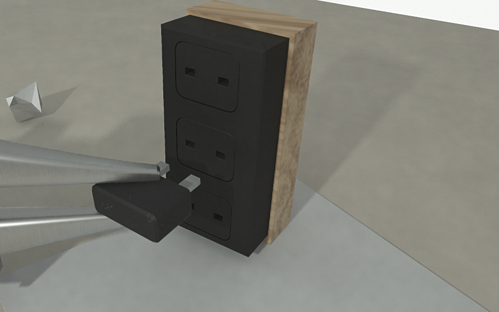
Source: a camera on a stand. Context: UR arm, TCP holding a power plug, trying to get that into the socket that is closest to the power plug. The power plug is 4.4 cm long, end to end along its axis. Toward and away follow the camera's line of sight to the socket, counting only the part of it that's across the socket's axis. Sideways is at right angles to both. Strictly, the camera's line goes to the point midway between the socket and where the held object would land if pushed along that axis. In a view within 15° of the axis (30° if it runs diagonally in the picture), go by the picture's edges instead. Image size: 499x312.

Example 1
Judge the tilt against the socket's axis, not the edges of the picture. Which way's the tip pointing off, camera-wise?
Toward the camera.

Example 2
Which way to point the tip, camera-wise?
Away from the camera.

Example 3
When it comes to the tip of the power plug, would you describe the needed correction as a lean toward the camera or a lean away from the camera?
Away

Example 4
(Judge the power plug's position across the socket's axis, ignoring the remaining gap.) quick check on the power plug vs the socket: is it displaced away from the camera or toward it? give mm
away from the camera, 1.3 mm

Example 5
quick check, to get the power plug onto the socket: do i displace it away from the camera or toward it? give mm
toward the camera, 1.3 mm

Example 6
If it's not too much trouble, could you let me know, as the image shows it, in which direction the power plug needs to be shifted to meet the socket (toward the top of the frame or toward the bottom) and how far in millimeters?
Toward the top of the frame, 2.1 mm

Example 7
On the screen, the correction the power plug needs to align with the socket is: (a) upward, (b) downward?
(a) upward

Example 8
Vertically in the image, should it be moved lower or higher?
Higher
